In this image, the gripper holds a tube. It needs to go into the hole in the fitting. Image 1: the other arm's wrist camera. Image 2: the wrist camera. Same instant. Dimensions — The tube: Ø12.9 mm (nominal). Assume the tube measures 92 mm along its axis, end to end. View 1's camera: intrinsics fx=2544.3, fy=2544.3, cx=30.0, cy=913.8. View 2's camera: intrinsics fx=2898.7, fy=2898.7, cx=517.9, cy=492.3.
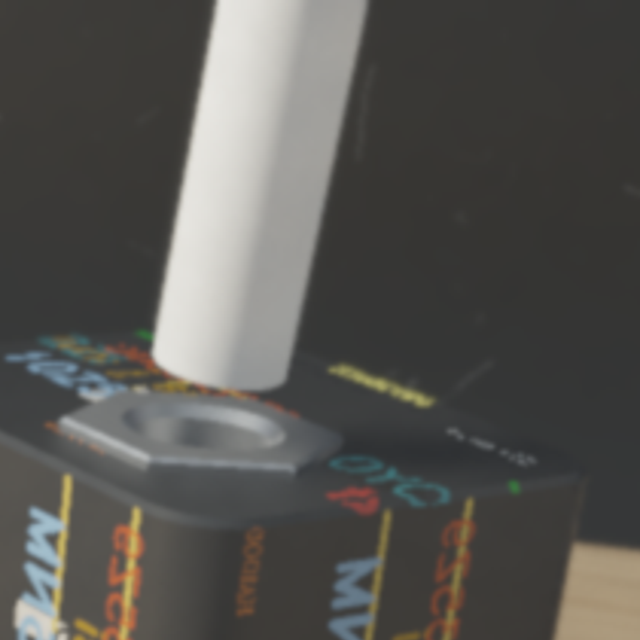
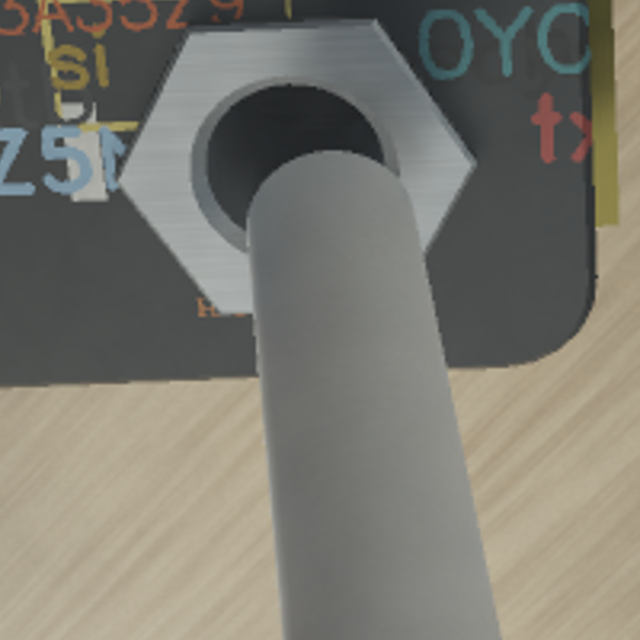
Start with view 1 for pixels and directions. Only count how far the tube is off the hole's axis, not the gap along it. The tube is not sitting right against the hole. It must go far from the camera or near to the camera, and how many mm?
Far from the camera, by 3.3 mm.
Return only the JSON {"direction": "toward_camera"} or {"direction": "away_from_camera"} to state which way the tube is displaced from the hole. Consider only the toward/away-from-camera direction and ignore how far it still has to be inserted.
{"direction": "toward_camera"}
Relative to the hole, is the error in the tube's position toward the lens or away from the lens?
Toward the lens
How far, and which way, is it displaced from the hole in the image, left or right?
0.9 mm right
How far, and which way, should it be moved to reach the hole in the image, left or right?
0.9 mm left
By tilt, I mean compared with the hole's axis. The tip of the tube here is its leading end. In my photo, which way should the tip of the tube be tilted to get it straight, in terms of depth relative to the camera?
Toward the camera
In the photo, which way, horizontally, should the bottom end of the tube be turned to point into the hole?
Right
